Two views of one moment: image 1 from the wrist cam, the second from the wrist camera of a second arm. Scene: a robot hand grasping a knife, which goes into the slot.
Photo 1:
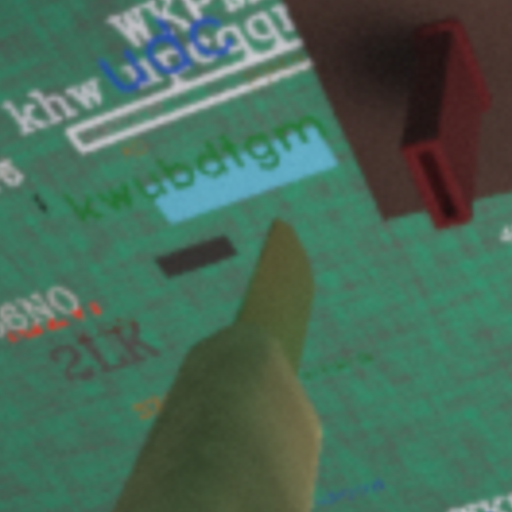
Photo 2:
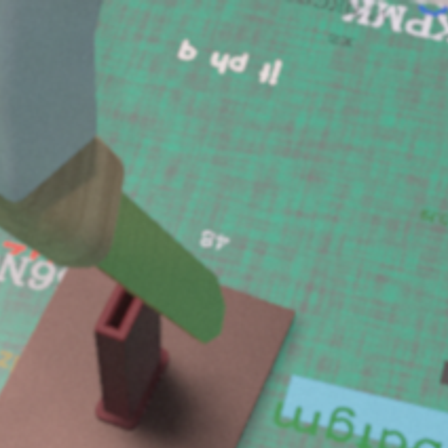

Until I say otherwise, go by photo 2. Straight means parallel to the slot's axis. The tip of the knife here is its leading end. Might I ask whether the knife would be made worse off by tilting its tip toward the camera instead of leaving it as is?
No
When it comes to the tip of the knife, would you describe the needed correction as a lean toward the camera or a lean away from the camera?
Toward
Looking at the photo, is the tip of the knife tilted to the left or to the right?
To the right.
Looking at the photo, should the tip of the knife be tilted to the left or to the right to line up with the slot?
To the left.
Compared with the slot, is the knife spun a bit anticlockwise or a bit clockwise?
anticlockwise
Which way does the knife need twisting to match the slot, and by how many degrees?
Clockwise, 9.3°
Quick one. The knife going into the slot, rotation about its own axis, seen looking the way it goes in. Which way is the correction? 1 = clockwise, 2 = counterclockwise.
1
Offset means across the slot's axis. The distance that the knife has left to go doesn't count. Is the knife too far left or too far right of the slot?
right
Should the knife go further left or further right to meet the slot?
left
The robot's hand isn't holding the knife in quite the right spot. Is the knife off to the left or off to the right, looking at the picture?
It's off to the right.
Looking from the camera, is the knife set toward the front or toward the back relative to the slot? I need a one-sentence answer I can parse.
It is set toward the front.
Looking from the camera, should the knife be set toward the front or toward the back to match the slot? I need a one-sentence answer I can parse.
It should be set toward the back.
